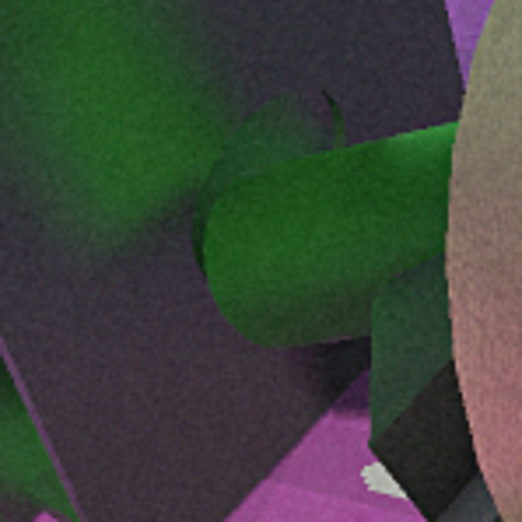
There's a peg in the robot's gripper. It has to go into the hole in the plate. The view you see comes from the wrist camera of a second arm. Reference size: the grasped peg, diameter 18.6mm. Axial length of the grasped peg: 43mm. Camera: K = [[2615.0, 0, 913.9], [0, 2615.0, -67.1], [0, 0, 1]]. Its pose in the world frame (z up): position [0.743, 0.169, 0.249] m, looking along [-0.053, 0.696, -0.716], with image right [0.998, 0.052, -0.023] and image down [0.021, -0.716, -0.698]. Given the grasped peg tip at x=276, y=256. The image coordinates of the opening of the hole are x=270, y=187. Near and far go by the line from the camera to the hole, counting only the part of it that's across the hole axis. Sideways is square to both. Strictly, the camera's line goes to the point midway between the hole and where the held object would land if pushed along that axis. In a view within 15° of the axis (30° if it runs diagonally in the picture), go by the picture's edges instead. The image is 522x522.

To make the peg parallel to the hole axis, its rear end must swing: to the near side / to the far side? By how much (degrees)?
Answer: far side, 23°
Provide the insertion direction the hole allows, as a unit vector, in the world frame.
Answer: [-0.87, 0.50, 0.00]
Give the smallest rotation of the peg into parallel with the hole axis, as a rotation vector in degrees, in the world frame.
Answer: [16, 27, -15]
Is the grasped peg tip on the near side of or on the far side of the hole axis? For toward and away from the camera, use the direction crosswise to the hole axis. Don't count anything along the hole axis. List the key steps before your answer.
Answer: Leading end at x=276, y=256, hole at x=270, y=187
Gap along the axis ≈ 6.4 mm
Pushed straight in, it lands at x=230, y=230
Its miss has a component of 11.7 px to the near side
Scale that way ≈ 5.4 px/mm
Offset = 11.7 / 5.4 = 2.2 mm
Answer: near side
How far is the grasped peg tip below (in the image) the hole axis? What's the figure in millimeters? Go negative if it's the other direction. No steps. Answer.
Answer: 5.8
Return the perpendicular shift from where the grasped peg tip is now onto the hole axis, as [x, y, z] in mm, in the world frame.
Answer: [3.1, 5.3, 0.5]
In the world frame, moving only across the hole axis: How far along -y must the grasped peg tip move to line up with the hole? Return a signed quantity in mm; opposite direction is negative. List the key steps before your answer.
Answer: Move toward the bottom of the picture ≈ -5.8 mm, along [-0.45, -0.78, -0.43]
Move to the far side ≈ 2.2 mm, along [0.22, 0.37, -0.90]
y: -5.8 × -0.78 + 2.2 × 0.37 = 5.3 mm
Answer: -5.3
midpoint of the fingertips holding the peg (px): x=499, y=234
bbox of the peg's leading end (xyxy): [204, 166, 345, 349]
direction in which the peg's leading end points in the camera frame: [-0.81, 0.20, 0.54]
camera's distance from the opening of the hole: 27.9 cm
